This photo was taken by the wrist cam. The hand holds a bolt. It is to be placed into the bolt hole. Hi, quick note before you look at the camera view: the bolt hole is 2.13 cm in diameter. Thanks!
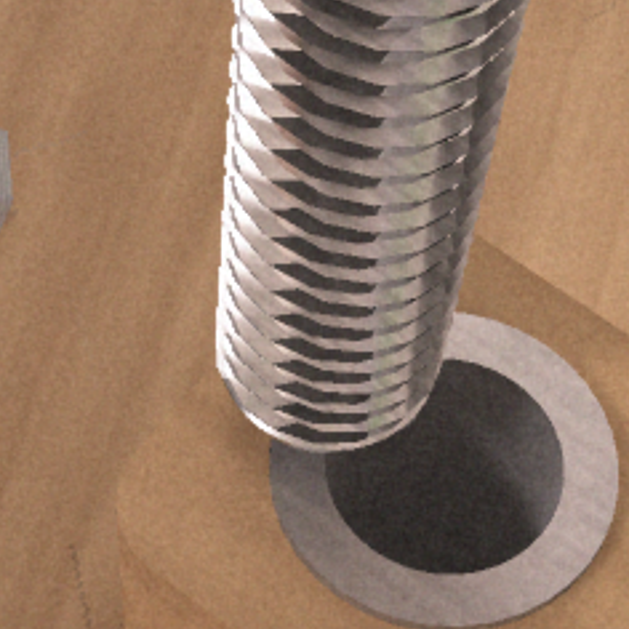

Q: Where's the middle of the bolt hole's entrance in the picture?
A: (444, 464)

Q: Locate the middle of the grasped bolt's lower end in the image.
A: (327, 361)

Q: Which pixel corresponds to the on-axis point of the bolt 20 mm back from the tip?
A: (347, 224)

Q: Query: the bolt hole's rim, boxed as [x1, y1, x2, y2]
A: [324, 358, 564, 574]

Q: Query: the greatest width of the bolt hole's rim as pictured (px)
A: 241

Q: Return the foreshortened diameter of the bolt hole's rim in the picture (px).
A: 214

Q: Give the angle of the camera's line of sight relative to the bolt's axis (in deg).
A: 33

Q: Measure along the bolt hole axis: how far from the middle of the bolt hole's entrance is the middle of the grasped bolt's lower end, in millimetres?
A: 2.8 mm

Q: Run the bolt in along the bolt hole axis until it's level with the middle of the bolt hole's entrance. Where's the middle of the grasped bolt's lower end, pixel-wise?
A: (324, 377)

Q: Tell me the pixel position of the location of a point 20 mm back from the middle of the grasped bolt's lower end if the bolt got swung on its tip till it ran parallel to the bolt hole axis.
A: (344, 232)

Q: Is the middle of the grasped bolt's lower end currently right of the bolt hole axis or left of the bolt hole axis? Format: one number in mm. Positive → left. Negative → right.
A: +12.0

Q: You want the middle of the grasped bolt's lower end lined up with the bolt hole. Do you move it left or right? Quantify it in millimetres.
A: 12.0 mm right

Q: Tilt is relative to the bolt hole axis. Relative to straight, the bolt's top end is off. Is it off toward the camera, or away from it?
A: away

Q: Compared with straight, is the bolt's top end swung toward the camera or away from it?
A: The top end is swung away from the camera.

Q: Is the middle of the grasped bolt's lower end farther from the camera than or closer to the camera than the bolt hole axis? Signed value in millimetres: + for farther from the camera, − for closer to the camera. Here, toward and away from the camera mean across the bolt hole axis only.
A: +6.3

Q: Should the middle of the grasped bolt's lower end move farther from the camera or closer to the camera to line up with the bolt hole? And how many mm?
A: 6.3 mm closer
